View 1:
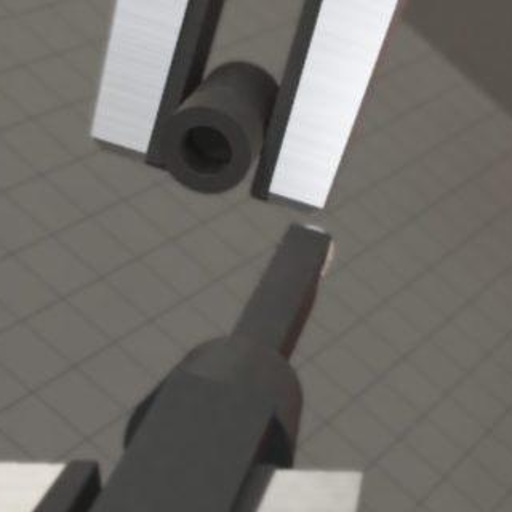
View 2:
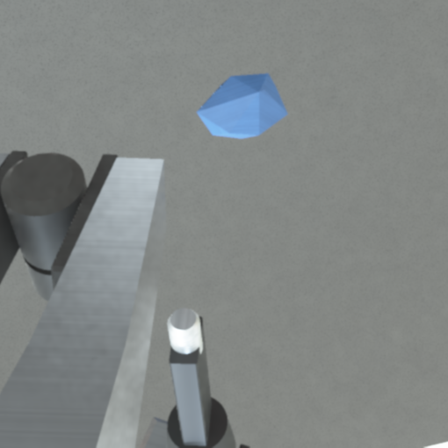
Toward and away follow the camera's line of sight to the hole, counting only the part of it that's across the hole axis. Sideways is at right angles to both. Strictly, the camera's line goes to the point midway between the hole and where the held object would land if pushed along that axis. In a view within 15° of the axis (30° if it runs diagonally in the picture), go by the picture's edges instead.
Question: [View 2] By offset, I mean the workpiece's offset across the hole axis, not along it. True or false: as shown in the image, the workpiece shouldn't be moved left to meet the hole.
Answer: False
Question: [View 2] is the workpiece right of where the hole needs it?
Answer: yes
